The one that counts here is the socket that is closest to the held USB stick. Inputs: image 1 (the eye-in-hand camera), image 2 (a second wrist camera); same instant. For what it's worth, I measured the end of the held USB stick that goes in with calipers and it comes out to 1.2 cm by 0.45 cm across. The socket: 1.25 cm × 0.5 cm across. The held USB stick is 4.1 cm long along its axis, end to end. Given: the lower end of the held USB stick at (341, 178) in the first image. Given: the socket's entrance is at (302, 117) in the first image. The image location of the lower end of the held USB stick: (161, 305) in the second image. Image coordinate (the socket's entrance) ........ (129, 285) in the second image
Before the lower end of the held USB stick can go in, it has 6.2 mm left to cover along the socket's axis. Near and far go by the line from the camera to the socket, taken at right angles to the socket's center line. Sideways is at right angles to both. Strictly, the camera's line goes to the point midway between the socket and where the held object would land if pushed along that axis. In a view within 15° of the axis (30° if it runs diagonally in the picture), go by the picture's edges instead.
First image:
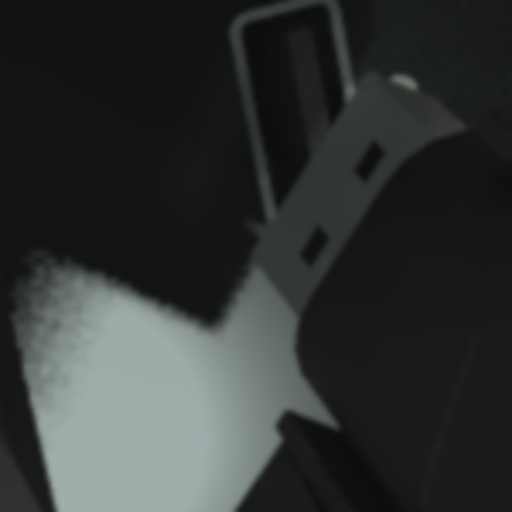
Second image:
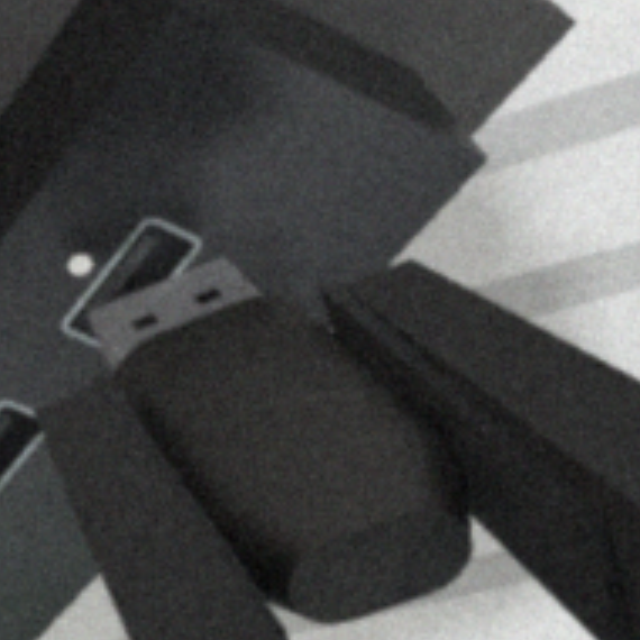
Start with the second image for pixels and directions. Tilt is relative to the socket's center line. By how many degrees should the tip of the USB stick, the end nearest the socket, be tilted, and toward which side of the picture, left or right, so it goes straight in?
8.2° to the right
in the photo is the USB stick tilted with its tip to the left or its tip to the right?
left
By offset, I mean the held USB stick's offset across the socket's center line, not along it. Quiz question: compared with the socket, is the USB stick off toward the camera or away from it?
Toward it
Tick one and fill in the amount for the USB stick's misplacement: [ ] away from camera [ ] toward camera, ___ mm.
Toward camera, 1 mm
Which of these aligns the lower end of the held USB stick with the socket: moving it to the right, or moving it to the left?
Left
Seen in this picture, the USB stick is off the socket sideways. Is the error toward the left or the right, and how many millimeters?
Toward the right, 2 mm
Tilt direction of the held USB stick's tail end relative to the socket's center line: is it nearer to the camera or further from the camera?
Nearer
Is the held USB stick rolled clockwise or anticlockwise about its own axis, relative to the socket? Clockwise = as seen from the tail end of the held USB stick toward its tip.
Clockwise
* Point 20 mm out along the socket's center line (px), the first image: (424, 196)
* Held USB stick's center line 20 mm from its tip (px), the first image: (487, 341)
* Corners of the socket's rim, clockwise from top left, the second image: (149, 220), (197, 243), (111, 347), (65, 326)
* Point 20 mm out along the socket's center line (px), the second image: (180, 418)
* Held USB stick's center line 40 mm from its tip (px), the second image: (369, 555)
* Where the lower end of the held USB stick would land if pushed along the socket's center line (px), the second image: (146, 267)
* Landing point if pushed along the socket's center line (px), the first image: (307, 154)
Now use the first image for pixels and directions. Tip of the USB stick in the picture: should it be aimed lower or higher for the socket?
lower
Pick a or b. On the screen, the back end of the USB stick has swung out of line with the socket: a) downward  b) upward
a
